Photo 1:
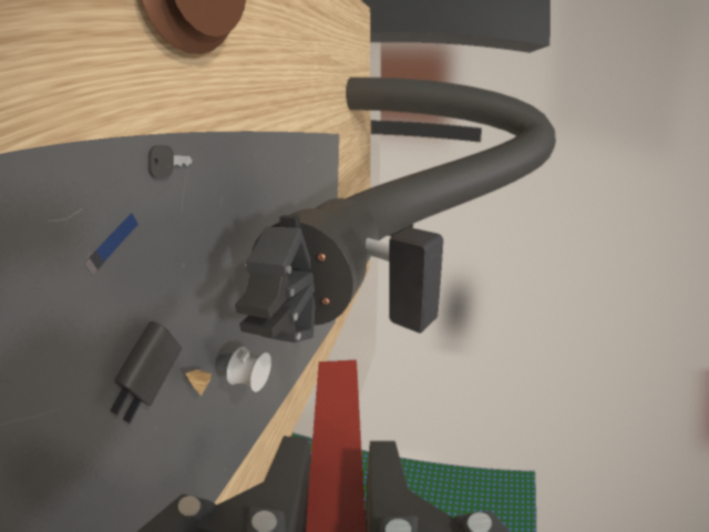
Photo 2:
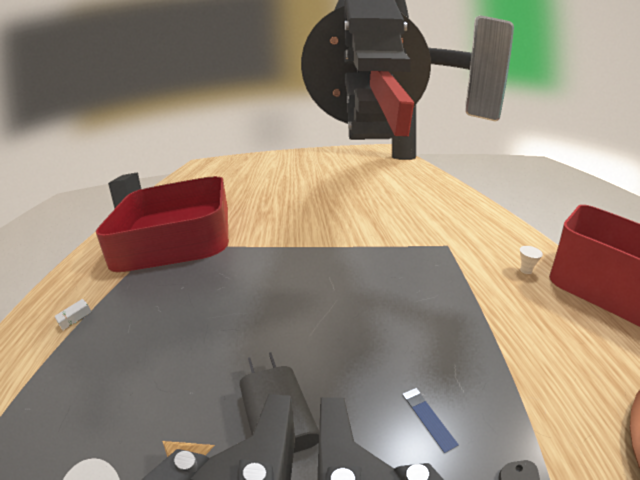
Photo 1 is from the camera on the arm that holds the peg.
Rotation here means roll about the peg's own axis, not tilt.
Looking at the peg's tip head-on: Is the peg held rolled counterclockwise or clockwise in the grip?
clockwise

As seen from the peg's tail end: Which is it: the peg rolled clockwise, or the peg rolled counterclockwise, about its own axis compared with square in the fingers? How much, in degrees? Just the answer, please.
4° counterclockwise
